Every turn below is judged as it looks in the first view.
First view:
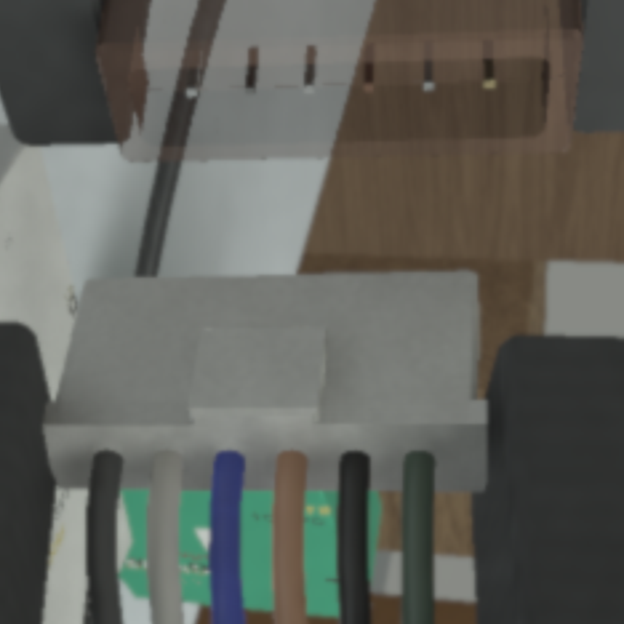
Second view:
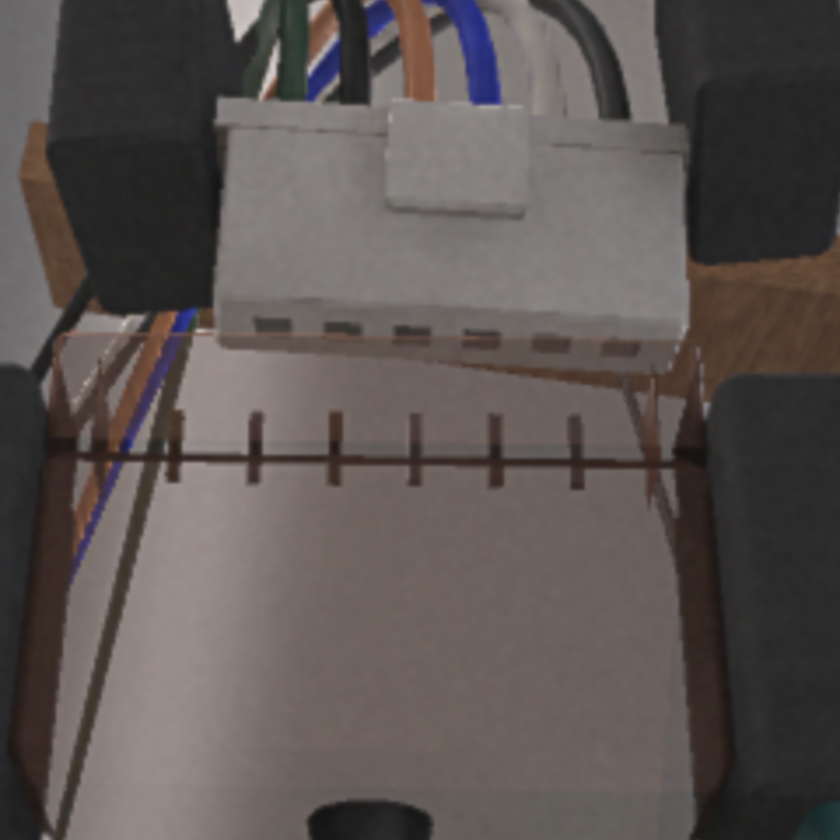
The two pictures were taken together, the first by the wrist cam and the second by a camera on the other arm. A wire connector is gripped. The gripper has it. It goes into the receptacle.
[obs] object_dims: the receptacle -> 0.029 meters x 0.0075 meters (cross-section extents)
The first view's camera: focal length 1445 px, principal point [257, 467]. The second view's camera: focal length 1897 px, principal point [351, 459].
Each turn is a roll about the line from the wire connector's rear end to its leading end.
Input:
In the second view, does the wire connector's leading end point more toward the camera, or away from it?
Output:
toward

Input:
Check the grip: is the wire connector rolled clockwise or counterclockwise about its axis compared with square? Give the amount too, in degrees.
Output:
8° counterclockwise
